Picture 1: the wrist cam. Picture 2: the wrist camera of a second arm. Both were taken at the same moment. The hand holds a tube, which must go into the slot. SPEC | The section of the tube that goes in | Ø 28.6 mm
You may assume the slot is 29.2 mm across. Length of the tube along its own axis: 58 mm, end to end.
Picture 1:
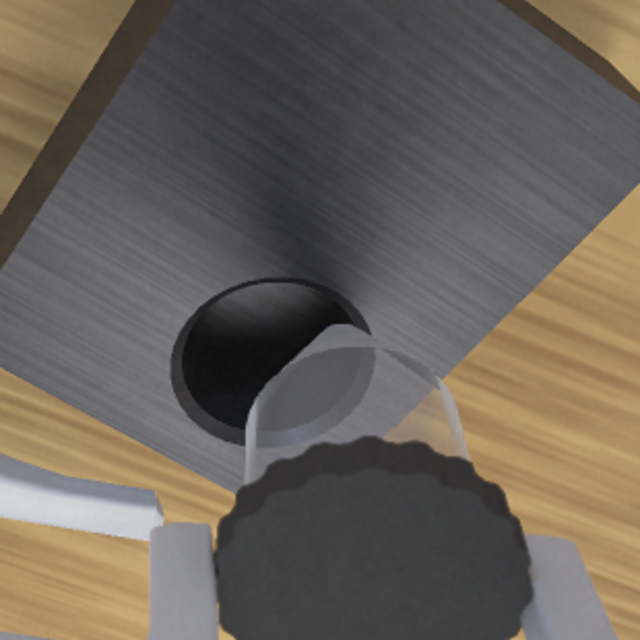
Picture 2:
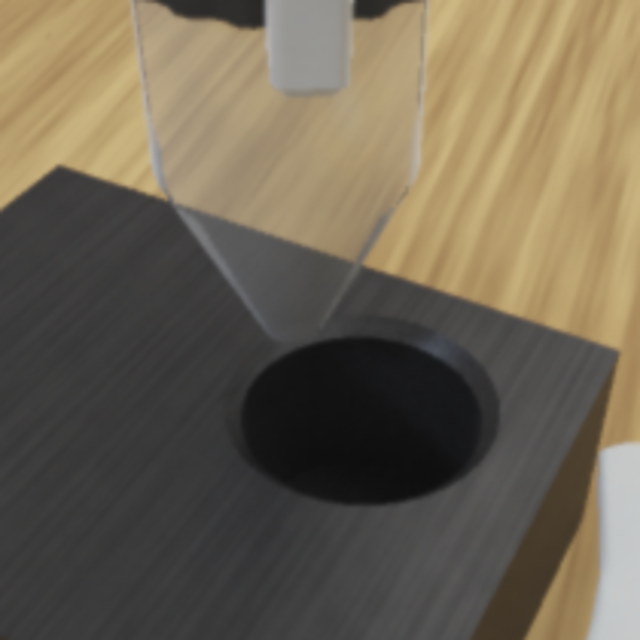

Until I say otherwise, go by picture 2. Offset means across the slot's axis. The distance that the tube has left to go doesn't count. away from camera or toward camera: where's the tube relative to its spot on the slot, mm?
away from camera, 8.7 mm
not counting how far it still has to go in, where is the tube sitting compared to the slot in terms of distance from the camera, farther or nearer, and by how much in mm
farther, 8.7 mm
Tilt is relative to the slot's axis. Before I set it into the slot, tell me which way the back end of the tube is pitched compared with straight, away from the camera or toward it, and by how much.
Toward the camera by 5°
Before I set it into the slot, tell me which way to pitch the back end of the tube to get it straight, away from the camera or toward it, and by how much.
Away from the camera by 5°
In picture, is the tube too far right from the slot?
No
